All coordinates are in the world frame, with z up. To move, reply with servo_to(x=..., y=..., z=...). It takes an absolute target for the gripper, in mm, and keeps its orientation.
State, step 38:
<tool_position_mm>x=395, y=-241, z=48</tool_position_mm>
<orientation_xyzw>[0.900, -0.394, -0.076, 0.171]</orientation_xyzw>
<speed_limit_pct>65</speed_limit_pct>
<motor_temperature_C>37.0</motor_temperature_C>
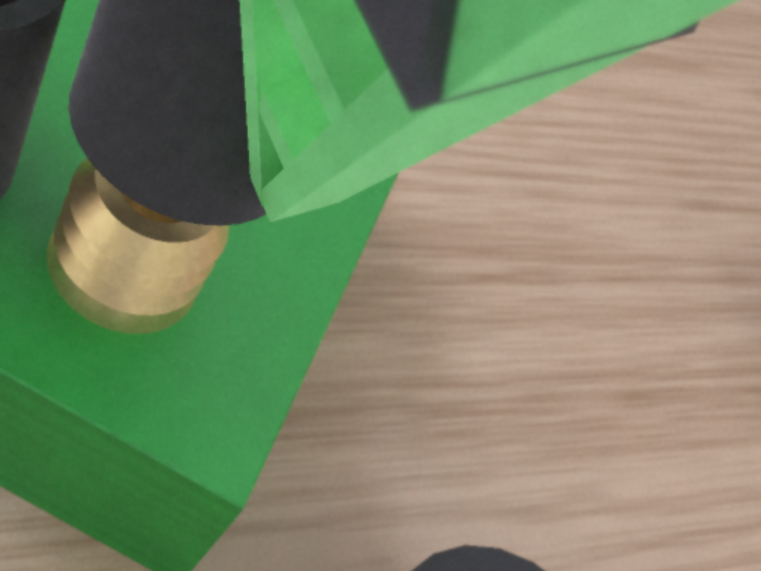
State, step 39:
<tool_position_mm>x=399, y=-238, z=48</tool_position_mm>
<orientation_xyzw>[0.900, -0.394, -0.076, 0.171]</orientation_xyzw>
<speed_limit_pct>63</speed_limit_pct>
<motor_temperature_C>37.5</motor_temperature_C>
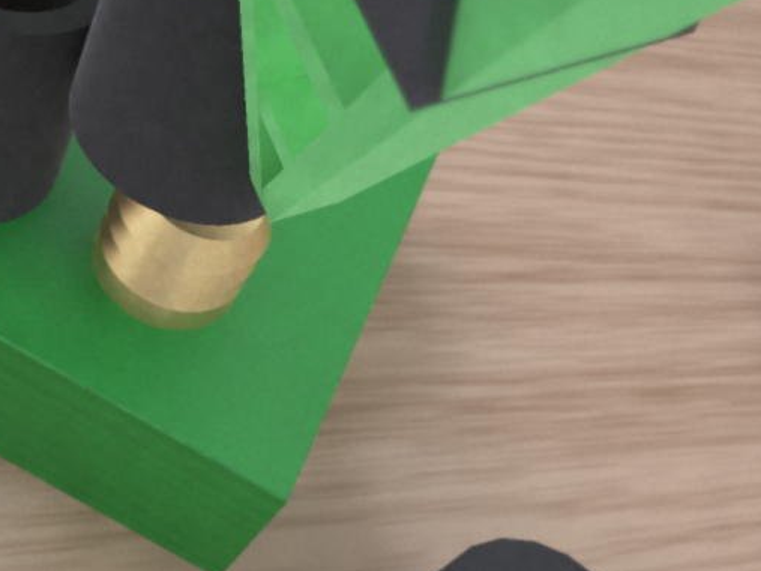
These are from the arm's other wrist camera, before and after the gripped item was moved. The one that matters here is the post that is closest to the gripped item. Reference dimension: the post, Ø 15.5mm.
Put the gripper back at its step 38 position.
servo_to(x=395, y=-241, z=48)
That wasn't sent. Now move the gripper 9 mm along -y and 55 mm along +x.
servo_to(x=454, y=-247, z=48)
